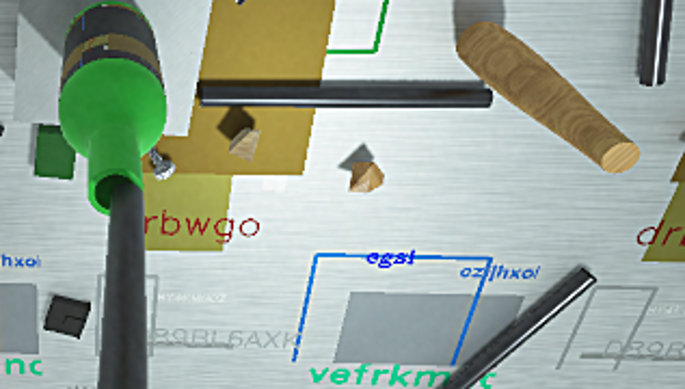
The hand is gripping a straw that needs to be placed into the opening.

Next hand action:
Swing the straw's back end 2° right and 6° to the far side, pivoting on its leading end. Shift the straw 4 mm left and 1 mm to the near side. Then guide it straight in.

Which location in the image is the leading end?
x=127, y=197

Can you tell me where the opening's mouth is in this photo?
x=115, y=192

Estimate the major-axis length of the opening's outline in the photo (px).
43 px

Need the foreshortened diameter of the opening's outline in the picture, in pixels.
36 px

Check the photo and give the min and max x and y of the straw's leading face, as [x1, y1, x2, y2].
[110, 182, 144, 212]

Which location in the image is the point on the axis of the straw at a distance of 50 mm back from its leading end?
x=125, y=285

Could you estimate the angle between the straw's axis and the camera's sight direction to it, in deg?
26°

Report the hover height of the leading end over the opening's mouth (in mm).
1 mm

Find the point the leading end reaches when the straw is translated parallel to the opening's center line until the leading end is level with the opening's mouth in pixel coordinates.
x=127, y=196

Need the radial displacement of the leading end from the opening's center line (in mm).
4 mm
